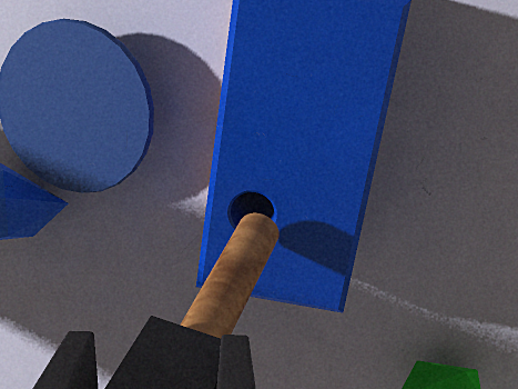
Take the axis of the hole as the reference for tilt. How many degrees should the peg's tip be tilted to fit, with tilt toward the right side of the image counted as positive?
-10.2°

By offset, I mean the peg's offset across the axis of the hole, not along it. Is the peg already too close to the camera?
No

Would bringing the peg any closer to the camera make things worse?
No

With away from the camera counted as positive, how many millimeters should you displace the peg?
-2 mm

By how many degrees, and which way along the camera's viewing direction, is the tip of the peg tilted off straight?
15.8° toward the camera

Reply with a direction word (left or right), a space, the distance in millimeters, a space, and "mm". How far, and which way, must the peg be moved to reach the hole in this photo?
left 3 mm
